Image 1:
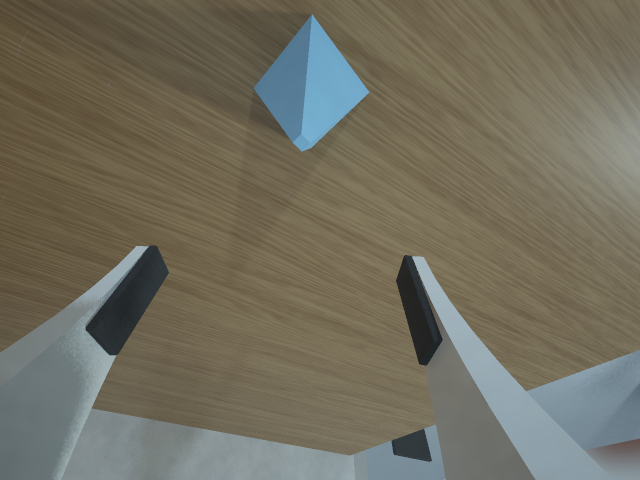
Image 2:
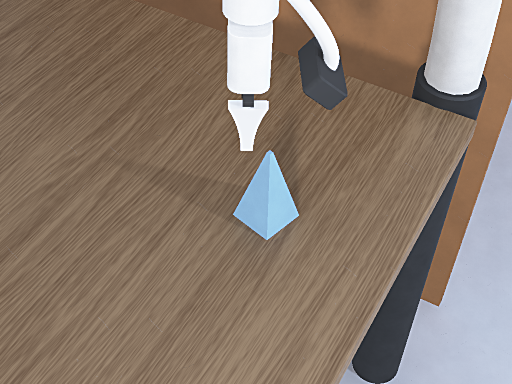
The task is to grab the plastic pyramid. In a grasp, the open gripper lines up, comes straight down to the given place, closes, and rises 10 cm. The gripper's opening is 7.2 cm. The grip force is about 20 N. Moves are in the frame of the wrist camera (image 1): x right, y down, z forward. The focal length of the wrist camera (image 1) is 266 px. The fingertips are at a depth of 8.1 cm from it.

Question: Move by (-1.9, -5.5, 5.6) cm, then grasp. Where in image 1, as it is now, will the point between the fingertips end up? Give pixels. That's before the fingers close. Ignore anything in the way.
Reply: (260, 147)

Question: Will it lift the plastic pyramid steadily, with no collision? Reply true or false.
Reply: false
